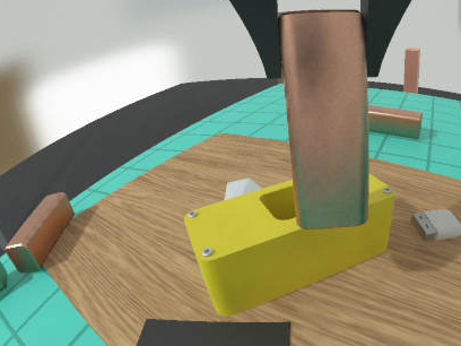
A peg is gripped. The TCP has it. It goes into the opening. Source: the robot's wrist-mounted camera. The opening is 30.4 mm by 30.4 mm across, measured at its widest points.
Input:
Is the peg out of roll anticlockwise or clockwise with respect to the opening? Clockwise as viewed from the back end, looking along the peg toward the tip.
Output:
Clockwise
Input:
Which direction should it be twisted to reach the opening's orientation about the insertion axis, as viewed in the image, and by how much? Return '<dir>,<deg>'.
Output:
counterclockwise,26
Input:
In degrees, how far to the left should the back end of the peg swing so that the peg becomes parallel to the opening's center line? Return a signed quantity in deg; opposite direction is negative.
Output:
-1
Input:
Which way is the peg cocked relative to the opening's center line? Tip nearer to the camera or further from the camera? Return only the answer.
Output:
Nearer
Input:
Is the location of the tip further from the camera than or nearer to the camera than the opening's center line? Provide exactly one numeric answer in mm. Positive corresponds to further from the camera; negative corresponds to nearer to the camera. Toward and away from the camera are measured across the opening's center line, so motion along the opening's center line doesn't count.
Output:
-32.6
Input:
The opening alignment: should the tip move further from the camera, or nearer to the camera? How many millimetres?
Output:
32.6 mm further
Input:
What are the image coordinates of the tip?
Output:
(330, 213)
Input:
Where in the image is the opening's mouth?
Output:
(292, 200)
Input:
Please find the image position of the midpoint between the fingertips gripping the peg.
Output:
(322, 74)
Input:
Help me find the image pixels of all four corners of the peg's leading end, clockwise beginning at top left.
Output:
(298, 203), (355, 199), (367, 225), (299, 230)
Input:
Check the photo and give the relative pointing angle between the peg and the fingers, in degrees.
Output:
17
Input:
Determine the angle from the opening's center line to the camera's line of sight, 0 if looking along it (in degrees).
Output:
58
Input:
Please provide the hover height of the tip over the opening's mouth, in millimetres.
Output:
12.4
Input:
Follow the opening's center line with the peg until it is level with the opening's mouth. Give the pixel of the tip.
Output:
(329, 235)
